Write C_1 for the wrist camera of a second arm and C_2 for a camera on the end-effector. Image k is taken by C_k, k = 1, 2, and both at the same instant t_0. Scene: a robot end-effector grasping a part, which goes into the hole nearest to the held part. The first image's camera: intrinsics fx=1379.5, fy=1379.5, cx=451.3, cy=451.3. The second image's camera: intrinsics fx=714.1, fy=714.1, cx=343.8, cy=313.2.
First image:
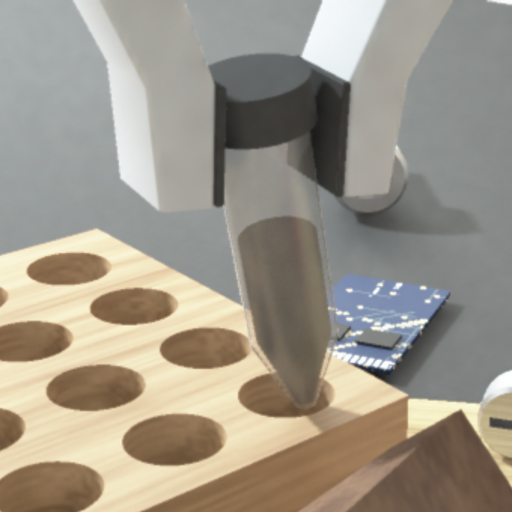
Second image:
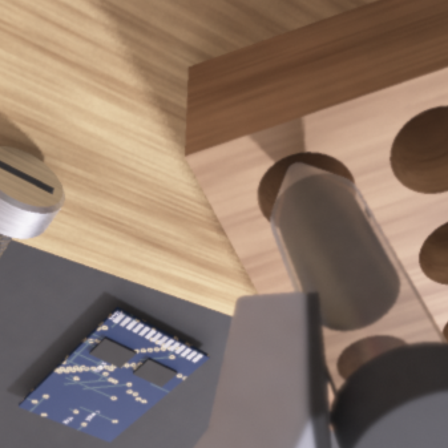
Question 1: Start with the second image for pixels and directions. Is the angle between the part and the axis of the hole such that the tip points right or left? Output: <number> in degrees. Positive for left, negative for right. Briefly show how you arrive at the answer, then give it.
Tip at [297, 172]
50 mm back along its center line: [388, 365]
If it were straight, that would be at [331, 386]
The difference has a component of 59.4 px right
At about 7.65 px/mm, that's 59.4 / 7.65 = 7.8 mm
Its back end leans asin(7.8 / 50) = 9° that way, so its tip points left
Answer: +9

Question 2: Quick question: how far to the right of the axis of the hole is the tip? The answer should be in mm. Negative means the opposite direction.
-1.1

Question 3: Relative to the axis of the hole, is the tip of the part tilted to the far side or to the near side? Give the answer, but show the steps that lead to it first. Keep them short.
If it were straight, the part would be seen about 34° from end-on
It's seen about 33° from end-on
Its back end leans 34 - 33 = 1° to the near side, so its tip points to the far side
Answer: far side

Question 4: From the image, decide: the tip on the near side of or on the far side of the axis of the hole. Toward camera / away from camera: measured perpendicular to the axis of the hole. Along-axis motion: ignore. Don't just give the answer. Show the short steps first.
The second image: tip at [297, 172], hole at [307, 195]
The first image: tip at [305, 402], hole at [286, 394]
Let g be the gap along the axis, d the offset away from the second image's camera, and s the offset to the right in the second image
s ≈ -1.1 mm
In the second image it looks -4.2 mm out along the axis: 0.58 g + 0.81 d + 0.01 s = -4.2
In the first image it looks -1.7 mm out along the axis: 0.88 g + 0.43 d - 0.22 s = -1.7
Solving: g = 0.5 mm, d = -5.5 mm
Answer: near side
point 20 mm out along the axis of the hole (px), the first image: [284, 298]
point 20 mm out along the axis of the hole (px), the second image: [318, 264]
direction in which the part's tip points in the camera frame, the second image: [-0.28, -0.64, 0.71]
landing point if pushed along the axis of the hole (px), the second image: [297, 171]
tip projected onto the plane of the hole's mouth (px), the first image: [305, 404]

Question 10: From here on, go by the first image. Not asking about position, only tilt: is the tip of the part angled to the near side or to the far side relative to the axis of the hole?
far side

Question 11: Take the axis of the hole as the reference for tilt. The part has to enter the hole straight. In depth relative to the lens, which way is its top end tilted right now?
Toward the lens
